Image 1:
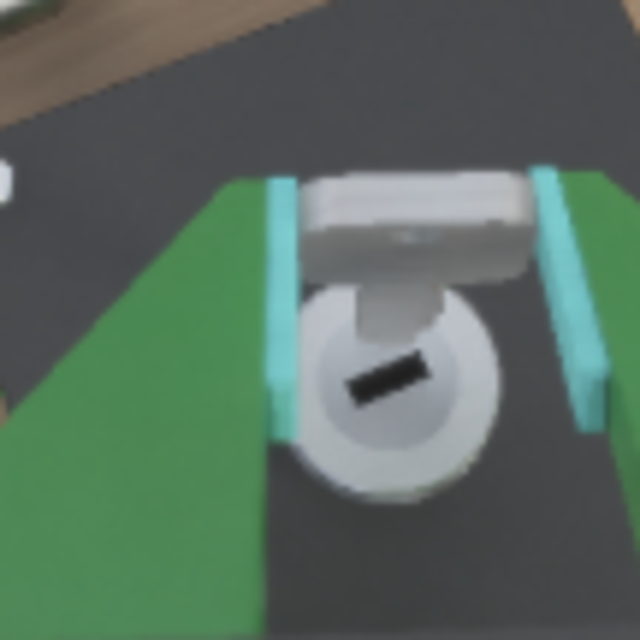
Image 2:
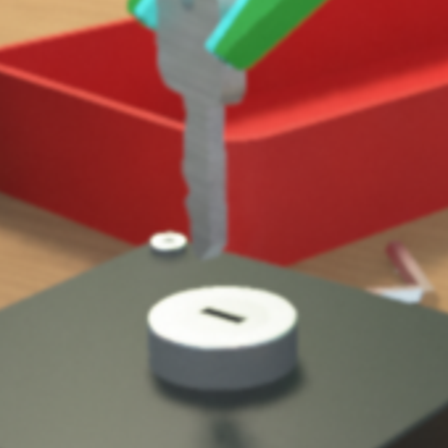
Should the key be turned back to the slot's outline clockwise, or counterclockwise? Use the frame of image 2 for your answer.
counterclockwise
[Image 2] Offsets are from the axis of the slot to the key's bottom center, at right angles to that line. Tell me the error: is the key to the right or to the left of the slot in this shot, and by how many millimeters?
To the left, 2.3 millimeters
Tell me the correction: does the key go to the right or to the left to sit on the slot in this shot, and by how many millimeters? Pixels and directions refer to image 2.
To the right, 2.3 millimeters
